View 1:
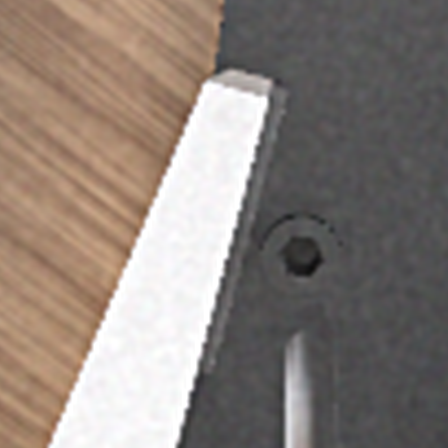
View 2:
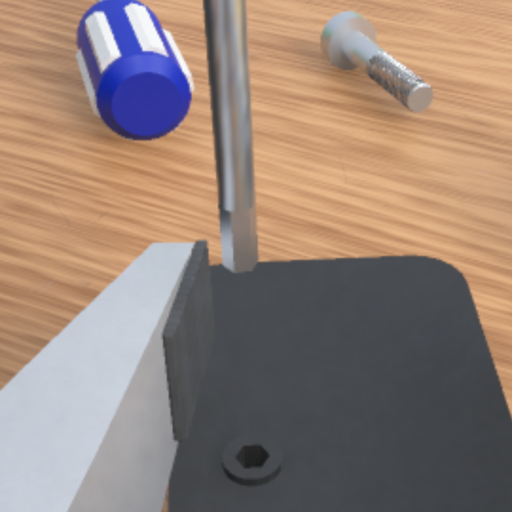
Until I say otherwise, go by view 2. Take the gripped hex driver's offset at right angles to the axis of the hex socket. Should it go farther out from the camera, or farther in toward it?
Farther in toward the camera, 3.2 mm.

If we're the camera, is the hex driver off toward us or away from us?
away from us

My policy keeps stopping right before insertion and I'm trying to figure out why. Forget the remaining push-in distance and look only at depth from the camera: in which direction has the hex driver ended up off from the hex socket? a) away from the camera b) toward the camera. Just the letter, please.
a

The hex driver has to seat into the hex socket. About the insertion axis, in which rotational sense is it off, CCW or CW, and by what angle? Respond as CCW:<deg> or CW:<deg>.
CCW:8

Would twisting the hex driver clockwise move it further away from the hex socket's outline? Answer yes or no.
No
